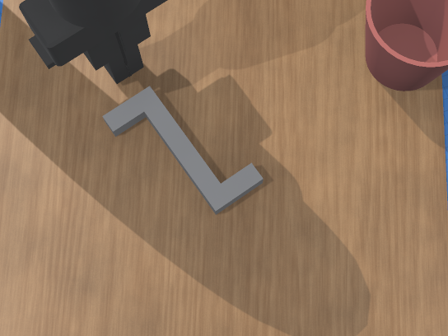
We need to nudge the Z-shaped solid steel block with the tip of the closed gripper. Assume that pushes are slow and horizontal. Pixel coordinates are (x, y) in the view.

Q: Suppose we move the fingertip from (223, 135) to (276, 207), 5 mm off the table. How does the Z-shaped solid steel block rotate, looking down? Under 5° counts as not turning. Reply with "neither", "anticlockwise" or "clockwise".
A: clockwise
